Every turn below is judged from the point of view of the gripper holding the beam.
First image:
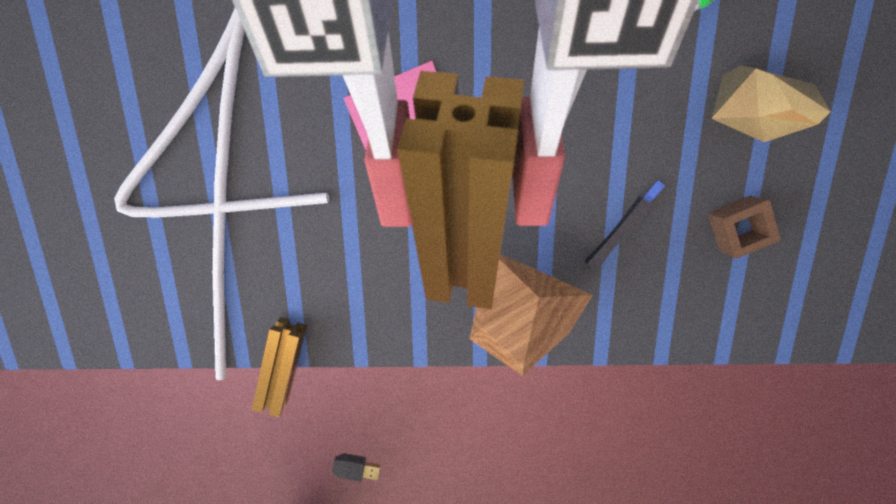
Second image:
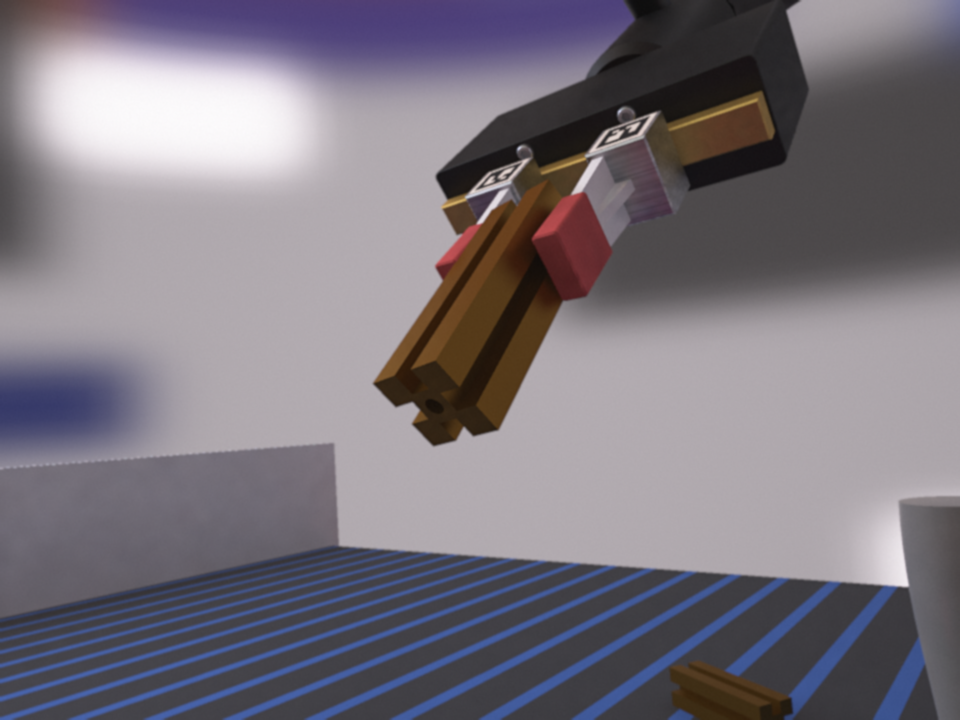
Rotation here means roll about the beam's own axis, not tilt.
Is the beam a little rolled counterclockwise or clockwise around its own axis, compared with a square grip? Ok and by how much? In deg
9° clockwise

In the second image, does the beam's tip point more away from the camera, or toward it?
toward
